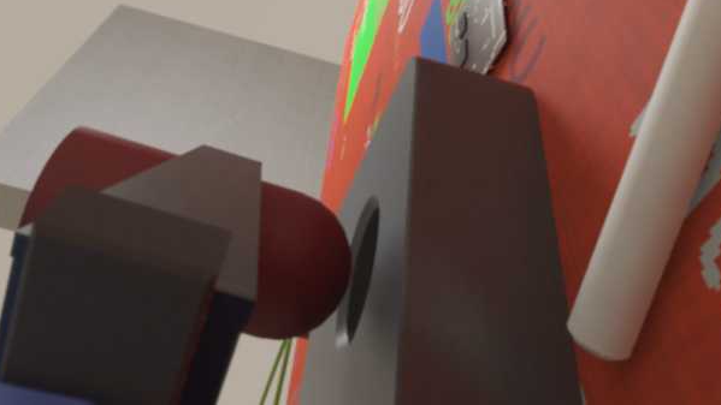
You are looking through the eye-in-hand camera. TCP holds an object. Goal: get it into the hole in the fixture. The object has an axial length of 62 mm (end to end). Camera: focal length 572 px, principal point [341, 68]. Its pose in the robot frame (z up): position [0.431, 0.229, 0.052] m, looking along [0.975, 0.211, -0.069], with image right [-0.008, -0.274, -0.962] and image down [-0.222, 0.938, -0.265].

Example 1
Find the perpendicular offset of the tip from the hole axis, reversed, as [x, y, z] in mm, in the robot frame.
[6.6, 1.0, 0.0]
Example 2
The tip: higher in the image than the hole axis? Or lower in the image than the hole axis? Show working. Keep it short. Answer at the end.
Tip at [346, 281], hole at [356, 270]
Gap along the axis ≈ 2.7 mm
Pushed straight in, it lands at [359, 284]
Its miss has a component of 12.7 px down in the image
Scale that way ≈ 4.89 px/mm
Offset = 12.7 / 4.89 = 2.6 mm
So: Lower
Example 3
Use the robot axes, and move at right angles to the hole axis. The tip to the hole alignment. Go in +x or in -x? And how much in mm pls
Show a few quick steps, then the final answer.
Move down in the image ≈ -2.6 mm, along [-0.52, 0.85, 0.00]
Move away from the camera ≈ 6.2 mm, along [0.85, 0.52, 0.00]
x: -2.6 × -0.52 + 6.2 × 0.85 = 6.6 mm
So: +x, 6.6 mm
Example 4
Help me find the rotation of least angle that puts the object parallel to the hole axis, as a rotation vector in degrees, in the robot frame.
[-3, 0, 0]
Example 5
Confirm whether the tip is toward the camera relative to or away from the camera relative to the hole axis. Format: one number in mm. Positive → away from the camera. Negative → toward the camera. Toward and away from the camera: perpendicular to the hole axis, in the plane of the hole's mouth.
-6.2
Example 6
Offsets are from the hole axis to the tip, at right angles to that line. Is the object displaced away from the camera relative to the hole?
No
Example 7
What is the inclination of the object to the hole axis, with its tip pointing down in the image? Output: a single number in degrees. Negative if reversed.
2
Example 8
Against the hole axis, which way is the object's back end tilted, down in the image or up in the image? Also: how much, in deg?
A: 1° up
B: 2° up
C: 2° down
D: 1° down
B
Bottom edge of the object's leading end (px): [343, 295]
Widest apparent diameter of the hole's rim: 144 px
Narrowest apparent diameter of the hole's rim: 24 px
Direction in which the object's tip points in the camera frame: [0.95, 0.31, 0.08]
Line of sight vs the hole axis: 80°
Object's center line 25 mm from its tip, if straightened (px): [231, 252]
